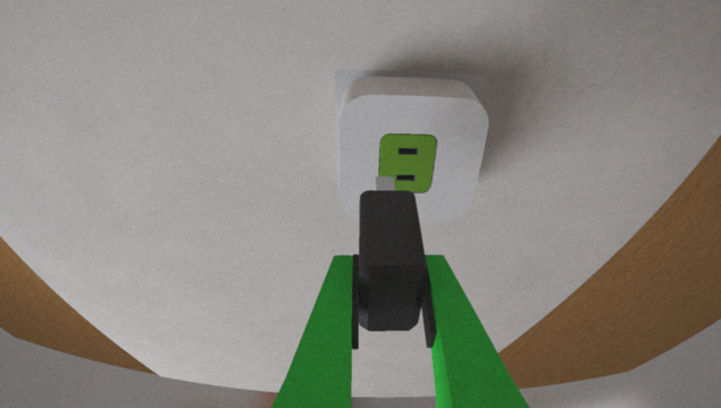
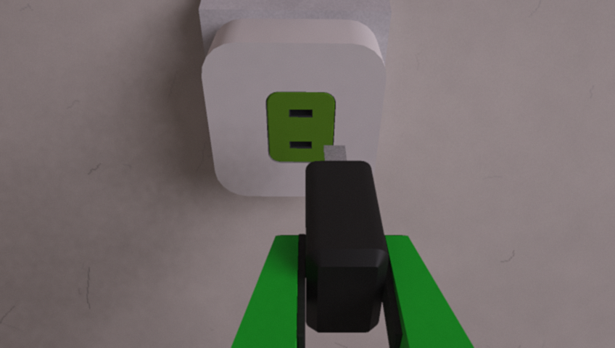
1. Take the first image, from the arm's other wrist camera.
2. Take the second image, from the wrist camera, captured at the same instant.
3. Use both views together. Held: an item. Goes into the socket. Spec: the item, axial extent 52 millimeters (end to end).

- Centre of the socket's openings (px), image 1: [406, 164]
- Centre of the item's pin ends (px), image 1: [383, 192]
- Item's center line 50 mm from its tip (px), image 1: [391, 303]
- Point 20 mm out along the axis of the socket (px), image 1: [412, 194]
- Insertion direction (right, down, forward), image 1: [0.00, -0.61, 0.79]
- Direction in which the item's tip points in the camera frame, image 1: [0.01, -0.62, 0.78]
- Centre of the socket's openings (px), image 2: [300, 129]
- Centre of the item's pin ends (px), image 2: [333, 163]
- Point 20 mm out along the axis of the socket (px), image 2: [300, 164]
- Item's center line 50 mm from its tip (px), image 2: [344, 296]
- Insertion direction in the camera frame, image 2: [0.00, -0.61, 0.79]
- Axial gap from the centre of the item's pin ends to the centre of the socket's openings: 19.2 mm
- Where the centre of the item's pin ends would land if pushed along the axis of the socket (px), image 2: [331, 130]
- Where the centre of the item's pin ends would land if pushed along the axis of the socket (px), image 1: [381, 164]
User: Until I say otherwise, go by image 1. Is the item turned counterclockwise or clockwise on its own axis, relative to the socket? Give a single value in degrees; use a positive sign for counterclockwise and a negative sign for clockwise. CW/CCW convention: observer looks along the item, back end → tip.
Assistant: +1
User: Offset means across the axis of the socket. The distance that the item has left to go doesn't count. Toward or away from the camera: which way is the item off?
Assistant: Toward the camera
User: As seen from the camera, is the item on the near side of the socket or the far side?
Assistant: near
